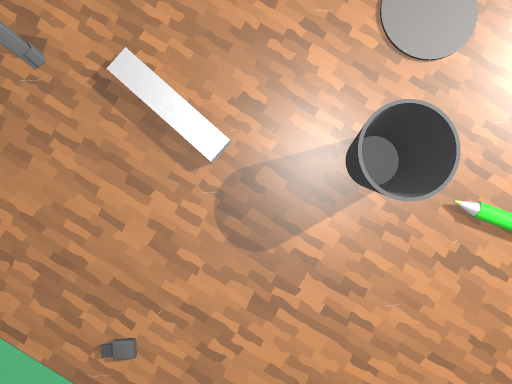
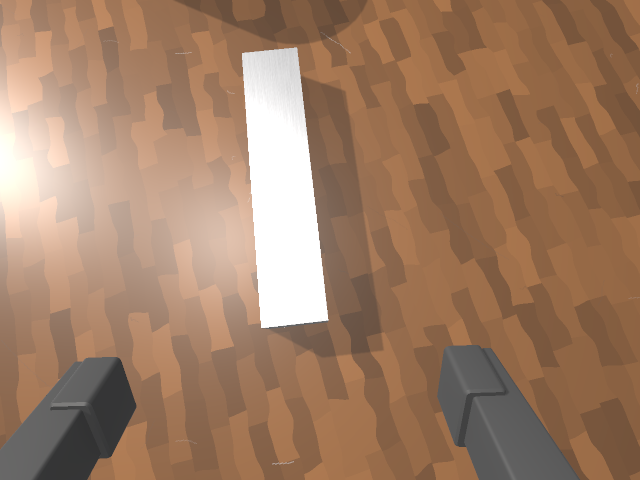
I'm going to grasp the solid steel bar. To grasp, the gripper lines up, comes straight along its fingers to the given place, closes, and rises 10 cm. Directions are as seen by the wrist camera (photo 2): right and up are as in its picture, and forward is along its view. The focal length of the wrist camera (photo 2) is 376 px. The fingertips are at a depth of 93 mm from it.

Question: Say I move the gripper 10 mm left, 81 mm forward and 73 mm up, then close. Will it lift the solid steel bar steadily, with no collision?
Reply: Yes.

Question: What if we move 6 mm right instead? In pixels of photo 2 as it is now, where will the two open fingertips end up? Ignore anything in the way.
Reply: (155, 382) and (465, 372)

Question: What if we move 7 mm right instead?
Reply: (159, 382) and (469, 372)

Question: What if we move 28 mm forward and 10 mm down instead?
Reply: (173, 379) and (412, 371)

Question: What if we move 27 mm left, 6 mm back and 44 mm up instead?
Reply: (0, 203) and (330, 192)

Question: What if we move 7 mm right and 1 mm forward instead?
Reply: (159, 381) and (467, 371)
